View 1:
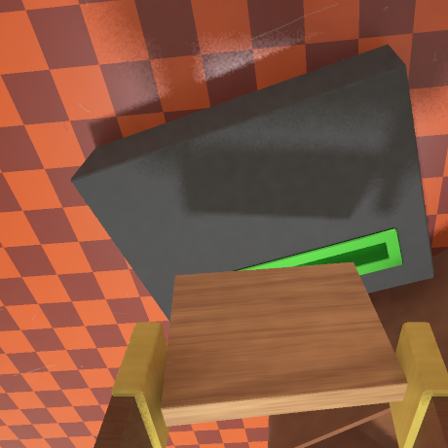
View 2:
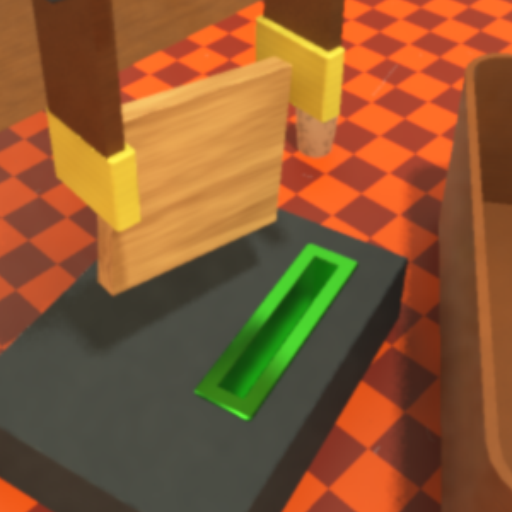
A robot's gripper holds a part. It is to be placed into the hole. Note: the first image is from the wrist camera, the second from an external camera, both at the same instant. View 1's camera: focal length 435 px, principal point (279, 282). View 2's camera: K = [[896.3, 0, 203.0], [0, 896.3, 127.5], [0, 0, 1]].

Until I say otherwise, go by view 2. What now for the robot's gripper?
Swing the part's back end 4 degrees left and 7 degrees towards the camera, pivoting on its leading end. Turn it 18 degrees counterclockwise, as seen from its back end. Move the part 0.0242 m right and 0.0016 m towards the camera. Then slide it straight in.
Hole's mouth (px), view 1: (314, 269)
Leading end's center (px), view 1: (266, 276)
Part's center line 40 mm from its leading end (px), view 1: (283, 377)
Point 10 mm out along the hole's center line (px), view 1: (316, 286)
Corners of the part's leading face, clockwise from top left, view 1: (175, 275), (353, 261), (351, 278), (178, 291)
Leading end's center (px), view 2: (192, 250)
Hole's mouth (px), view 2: (282, 321)
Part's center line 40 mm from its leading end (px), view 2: (199, 116)
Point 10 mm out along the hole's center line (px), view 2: (283, 296)
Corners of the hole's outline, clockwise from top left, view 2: (315, 256), (338, 265), (243, 398), (218, 385)
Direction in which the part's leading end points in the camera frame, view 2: [-0.05, 0.87, 0.49]
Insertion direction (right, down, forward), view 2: [0.02, 0.81, 0.58]
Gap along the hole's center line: 0.0251 m
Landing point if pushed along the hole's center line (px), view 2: (194, 316)
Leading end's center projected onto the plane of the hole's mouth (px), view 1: (267, 231)
